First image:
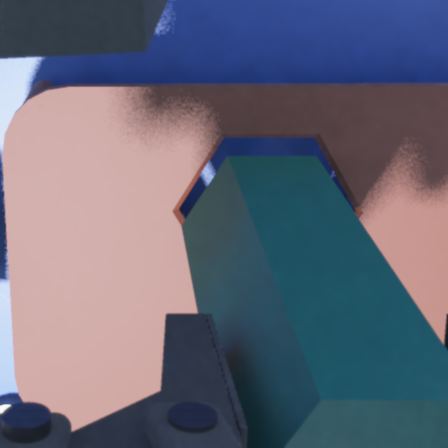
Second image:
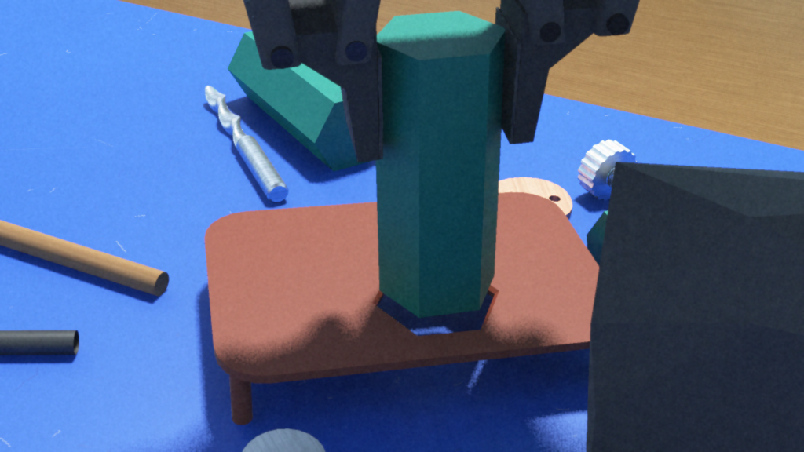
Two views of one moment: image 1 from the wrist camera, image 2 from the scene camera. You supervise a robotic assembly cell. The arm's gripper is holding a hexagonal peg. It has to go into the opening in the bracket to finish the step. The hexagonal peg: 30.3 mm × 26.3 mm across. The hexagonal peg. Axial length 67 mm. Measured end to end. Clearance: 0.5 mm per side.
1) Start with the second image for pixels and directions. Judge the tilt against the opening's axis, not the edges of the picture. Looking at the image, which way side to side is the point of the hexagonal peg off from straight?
Right

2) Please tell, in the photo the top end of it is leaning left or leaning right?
left

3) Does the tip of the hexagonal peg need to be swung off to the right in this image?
No.

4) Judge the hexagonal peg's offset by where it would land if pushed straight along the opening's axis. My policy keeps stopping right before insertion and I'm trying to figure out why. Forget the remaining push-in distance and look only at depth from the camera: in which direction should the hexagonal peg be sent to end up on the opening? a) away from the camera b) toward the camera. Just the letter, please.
b

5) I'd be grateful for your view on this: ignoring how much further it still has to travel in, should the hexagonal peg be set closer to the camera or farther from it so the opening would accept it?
closer
